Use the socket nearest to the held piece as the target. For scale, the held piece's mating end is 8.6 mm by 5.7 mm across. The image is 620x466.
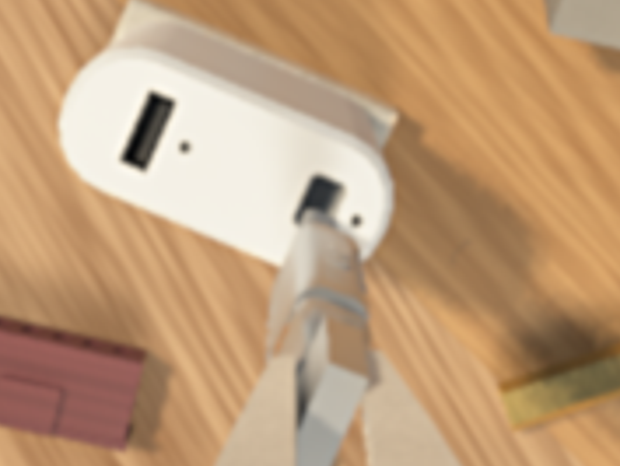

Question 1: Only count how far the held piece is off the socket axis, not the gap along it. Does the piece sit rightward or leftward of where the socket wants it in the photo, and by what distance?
Leftward, 1.1 mm

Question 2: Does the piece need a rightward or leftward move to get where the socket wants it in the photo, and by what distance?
Rightward, 1.1 mm

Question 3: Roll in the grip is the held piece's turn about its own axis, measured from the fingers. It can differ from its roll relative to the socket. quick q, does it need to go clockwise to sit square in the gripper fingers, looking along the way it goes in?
no

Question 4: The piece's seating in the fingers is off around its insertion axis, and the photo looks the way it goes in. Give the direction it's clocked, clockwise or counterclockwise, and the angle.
clockwise, 26.9°

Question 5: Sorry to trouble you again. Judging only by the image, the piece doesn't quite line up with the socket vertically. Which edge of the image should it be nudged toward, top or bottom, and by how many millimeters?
Top, 5.0 mm

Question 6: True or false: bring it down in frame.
False
